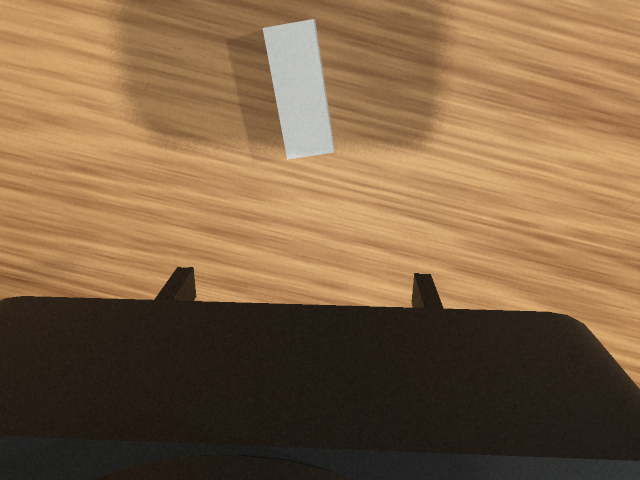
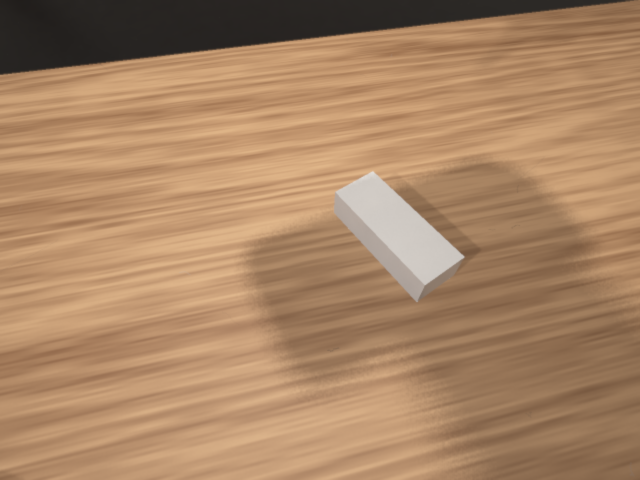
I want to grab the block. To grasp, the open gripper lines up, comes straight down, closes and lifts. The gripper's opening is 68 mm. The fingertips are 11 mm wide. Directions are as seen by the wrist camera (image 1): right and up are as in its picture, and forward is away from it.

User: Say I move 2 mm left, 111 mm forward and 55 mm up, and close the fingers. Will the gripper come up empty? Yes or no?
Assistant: Yes

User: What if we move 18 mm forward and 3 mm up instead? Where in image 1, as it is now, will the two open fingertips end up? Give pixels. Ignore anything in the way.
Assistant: (207, 270) and (403, 275)

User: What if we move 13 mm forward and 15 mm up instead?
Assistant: (205, 233) and (405, 238)

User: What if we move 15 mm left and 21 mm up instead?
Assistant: (146, 214) and (362, 219)

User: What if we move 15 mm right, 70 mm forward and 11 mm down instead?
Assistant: (266, 292) and (416, 296)

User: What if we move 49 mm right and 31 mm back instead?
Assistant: (356, 291) and (630, 299)

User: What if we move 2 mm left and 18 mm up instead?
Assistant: (188, 225) and (405, 231)

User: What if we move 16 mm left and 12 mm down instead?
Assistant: (144, 319) and (360, 326)

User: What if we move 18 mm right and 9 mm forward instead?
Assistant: (257, 279) and (463, 285)
